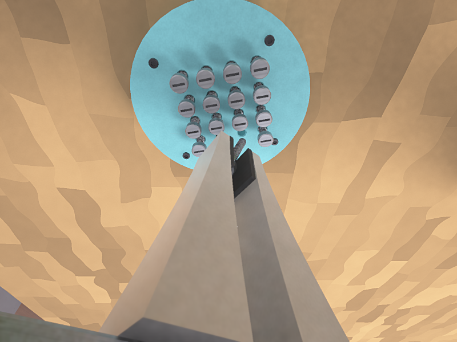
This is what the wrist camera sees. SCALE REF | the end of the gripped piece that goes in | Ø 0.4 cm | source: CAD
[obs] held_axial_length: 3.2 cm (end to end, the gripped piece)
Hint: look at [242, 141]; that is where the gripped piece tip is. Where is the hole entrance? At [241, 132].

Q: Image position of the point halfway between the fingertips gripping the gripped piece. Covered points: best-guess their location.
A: [228, 156]

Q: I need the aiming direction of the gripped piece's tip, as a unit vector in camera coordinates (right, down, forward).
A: [0.26, -0.45, 0.86]

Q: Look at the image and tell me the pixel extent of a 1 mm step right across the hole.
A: 1.9

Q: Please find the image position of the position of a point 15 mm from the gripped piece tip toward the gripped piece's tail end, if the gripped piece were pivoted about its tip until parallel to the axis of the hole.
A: [245, 159]

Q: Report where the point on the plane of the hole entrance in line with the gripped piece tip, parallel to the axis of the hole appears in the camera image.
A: [241, 132]

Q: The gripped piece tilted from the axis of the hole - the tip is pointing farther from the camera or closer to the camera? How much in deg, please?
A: Farther, 14°

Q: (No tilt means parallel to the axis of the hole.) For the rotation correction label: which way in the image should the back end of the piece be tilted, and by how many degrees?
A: Right, 15°

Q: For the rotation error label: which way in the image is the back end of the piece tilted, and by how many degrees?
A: Left, 15°
